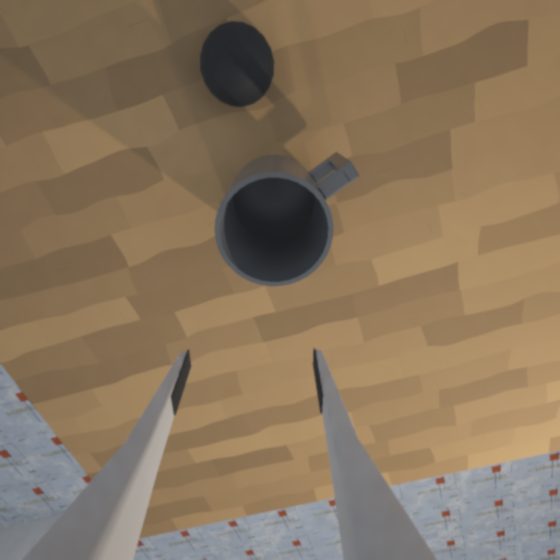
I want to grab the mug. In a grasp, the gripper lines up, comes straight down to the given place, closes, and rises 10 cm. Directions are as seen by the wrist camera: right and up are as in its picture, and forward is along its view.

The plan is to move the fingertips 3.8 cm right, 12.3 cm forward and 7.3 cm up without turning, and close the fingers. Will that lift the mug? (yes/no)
yes
